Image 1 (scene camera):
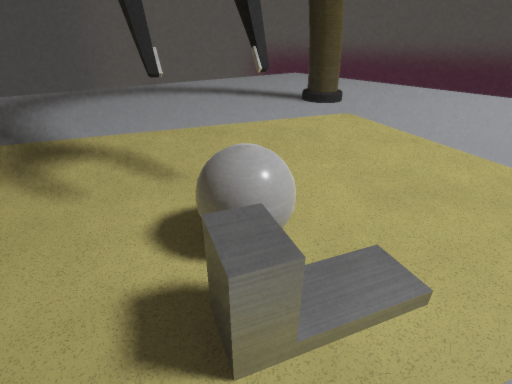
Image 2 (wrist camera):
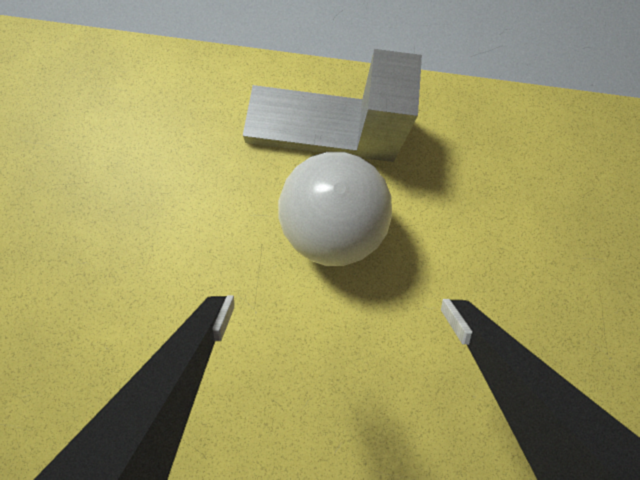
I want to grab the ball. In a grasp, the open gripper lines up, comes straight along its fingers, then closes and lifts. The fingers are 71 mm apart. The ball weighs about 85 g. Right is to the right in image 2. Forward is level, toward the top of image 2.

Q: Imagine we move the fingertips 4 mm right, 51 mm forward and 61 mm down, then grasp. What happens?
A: It's held firmly, and lifts cleanly.
